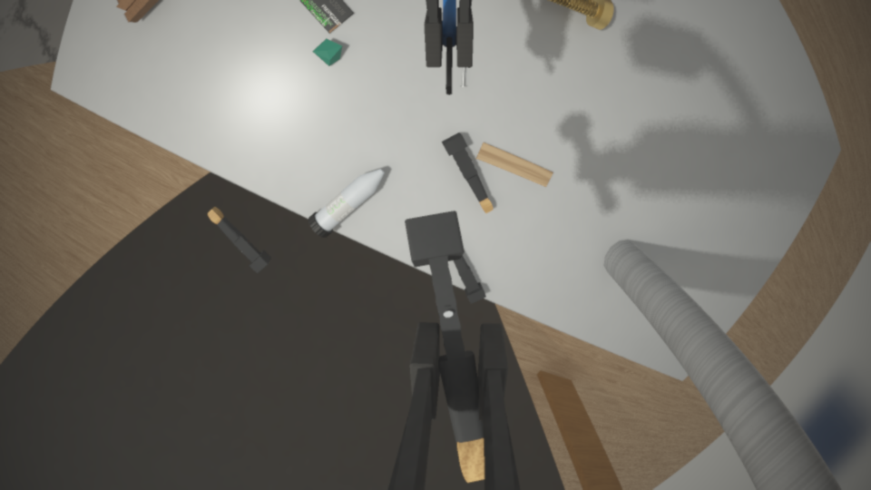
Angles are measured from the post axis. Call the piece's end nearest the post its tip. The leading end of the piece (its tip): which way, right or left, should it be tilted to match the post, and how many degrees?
Right, 12°
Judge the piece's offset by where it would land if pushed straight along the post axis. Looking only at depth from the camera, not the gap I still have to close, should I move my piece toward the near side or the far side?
Toward the far side.
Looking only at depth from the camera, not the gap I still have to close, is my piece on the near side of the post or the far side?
It's on the near side.
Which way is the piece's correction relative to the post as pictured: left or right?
Right
